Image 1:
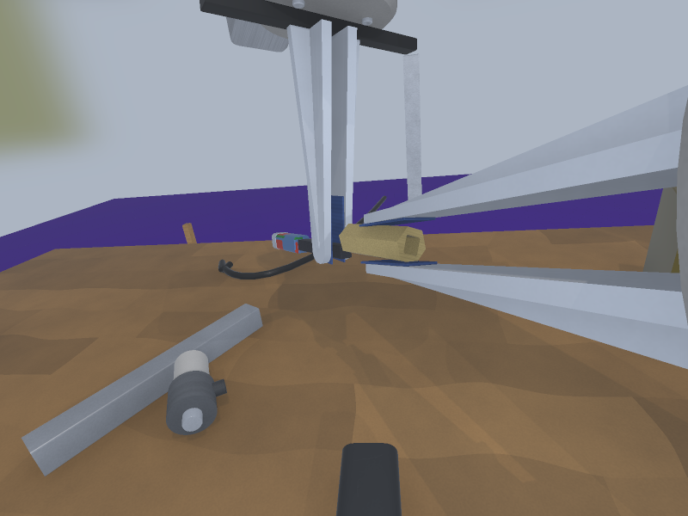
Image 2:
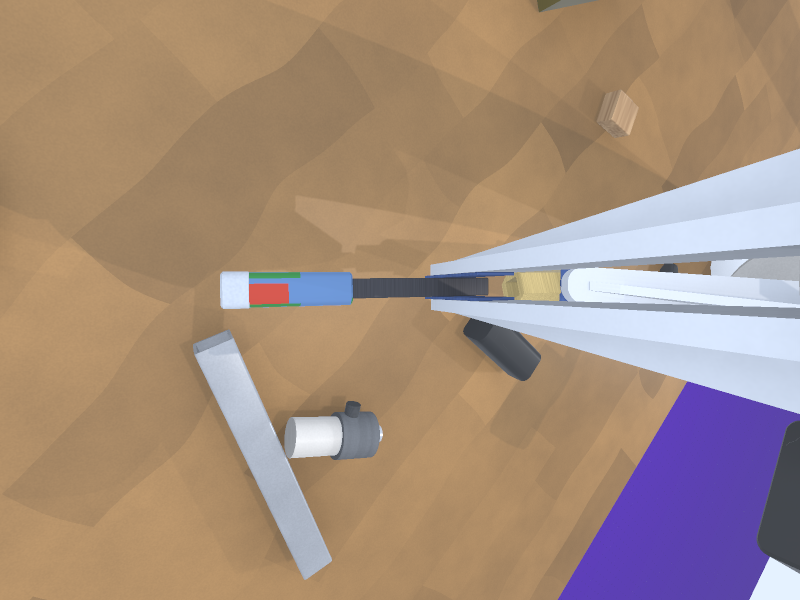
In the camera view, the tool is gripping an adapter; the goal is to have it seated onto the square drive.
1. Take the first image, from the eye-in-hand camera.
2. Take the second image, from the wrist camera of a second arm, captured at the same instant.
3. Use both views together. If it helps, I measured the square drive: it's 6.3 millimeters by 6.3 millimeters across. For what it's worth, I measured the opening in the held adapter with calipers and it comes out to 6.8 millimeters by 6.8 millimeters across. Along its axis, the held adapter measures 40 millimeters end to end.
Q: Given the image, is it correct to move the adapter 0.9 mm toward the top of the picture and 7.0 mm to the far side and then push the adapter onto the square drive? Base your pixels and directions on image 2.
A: Not yet. Twist the adapter 18° counterclockwise, as seen from its rear end. Then make that move, and slide it straight on.
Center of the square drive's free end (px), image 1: (346, 252)
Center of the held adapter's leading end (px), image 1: (351, 238)
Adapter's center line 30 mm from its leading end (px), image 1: (394, 243)
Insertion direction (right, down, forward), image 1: [-0.53, -0.09, 0.84]
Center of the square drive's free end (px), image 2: (484, 286)
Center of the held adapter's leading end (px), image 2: (512, 288)
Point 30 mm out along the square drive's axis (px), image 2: (553, 285)
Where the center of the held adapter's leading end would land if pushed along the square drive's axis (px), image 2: (495, 288)
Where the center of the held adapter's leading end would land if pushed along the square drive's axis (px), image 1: (343, 237)
